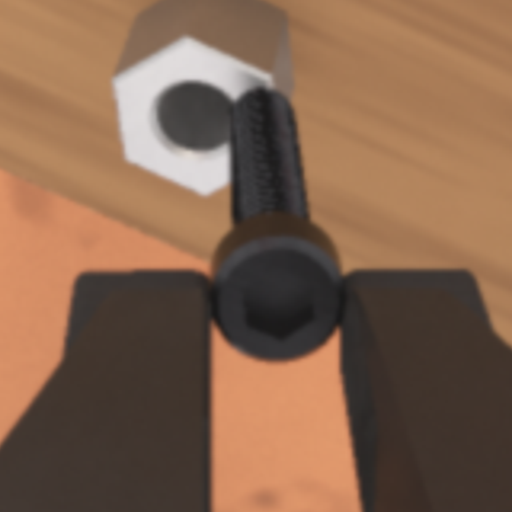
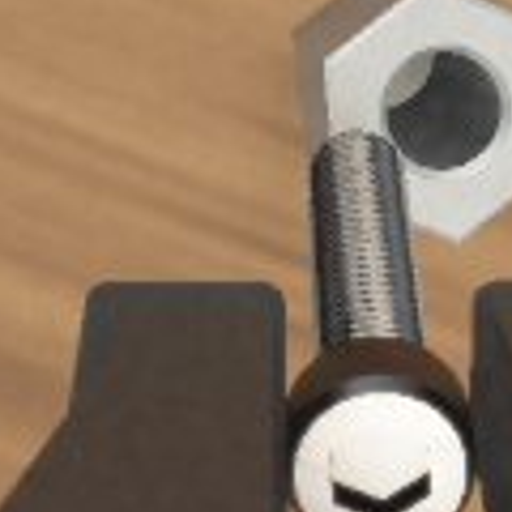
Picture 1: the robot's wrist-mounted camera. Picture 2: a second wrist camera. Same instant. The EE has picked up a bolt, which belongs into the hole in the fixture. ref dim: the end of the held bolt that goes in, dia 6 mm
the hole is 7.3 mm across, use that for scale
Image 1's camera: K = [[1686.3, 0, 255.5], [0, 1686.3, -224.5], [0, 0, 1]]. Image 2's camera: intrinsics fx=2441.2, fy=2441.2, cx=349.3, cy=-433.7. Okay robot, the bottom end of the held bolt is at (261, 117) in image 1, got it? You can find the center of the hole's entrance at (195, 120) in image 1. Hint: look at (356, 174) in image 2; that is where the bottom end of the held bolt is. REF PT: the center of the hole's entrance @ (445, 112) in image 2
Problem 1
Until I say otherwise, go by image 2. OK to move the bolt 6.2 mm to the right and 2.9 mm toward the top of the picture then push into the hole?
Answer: Not yet. Swing the bolt's rear end 8.6° to the right and 11.5° toward the top of the picture, pivoting on its leading end. Then make that move, and push it straight in.
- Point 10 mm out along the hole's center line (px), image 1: (177, 187)
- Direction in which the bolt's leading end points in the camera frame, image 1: [-0.03, -0.18, 0.98]
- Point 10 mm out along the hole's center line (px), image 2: (484, 147)
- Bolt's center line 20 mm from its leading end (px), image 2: (369, 337)
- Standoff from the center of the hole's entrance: 3.1 mm
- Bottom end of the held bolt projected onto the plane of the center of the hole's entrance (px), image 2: (347, 163)
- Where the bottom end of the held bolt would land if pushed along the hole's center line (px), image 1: (265, 98)
